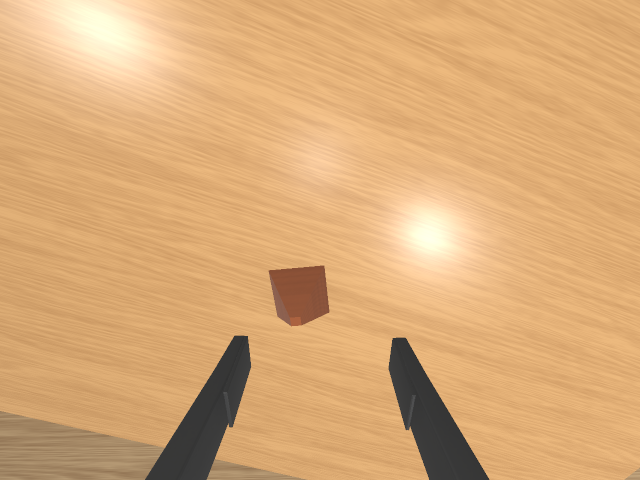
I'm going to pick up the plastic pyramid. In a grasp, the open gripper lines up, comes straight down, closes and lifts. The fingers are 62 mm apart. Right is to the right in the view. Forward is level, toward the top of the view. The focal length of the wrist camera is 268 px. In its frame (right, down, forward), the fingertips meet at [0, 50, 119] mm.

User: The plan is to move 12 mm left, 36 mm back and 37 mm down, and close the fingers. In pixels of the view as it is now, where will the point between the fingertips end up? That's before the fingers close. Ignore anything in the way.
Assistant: [300, 352]

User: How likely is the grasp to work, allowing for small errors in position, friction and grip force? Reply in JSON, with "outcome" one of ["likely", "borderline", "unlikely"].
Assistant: {"outcome": "unlikely"}

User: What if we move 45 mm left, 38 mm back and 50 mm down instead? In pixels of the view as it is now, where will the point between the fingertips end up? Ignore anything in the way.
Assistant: [252, 339]

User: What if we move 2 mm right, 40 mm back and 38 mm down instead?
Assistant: [323, 355]

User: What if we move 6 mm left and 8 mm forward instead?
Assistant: [306, 338]
